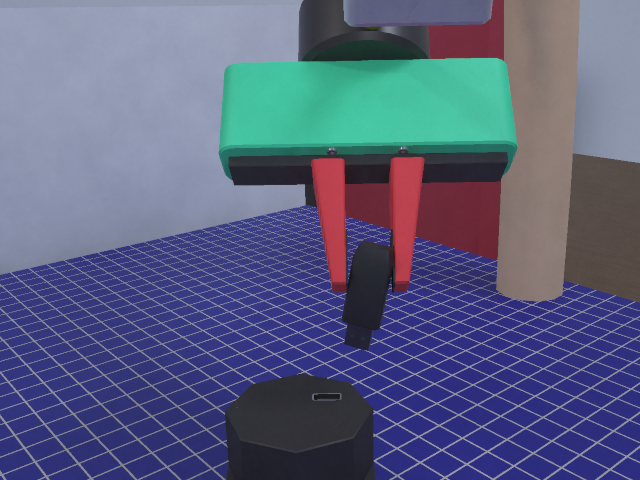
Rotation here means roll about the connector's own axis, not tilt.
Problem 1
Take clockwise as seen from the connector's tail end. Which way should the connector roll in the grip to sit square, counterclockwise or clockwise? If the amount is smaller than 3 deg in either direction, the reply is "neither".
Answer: Counterclockwise

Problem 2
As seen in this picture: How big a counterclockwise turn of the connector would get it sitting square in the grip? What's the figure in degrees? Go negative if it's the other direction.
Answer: 15

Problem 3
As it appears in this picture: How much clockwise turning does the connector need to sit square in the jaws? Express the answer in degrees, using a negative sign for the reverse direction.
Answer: -15
